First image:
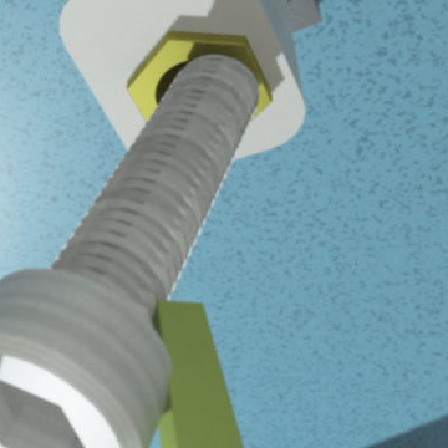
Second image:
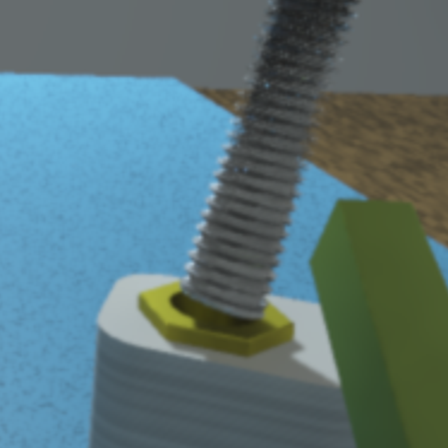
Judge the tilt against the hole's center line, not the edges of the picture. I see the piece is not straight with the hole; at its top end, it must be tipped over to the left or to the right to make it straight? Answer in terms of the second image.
It must be tipped to the left.
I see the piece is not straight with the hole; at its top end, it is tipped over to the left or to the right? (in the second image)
It is tipped to the right.
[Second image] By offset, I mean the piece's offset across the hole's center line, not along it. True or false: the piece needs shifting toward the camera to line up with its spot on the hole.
False
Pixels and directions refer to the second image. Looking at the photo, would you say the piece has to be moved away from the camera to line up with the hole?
Yes
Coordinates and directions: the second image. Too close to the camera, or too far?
Too close.
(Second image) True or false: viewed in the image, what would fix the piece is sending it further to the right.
False
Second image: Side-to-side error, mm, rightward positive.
1.1 mm
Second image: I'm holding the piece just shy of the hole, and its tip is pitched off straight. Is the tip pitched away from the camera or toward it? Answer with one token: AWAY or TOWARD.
TOWARD
